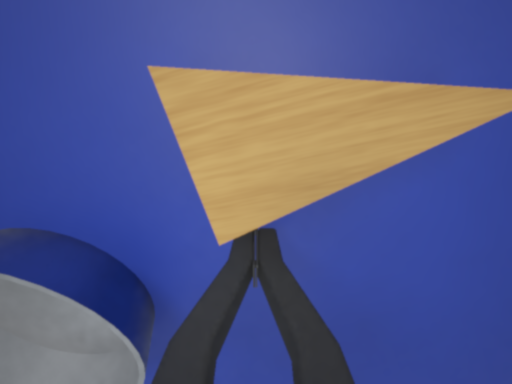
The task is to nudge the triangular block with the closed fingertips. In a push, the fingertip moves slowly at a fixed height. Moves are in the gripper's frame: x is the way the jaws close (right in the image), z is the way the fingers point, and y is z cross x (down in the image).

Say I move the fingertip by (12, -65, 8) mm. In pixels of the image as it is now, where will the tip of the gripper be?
(286, 114)

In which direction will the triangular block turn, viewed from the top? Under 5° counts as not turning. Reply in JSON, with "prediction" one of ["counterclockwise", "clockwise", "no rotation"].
{"prediction": "clockwise"}

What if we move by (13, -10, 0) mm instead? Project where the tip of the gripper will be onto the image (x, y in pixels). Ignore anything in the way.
(281, 225)

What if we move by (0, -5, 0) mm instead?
(255, 231)

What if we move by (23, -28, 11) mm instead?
(301, 185)
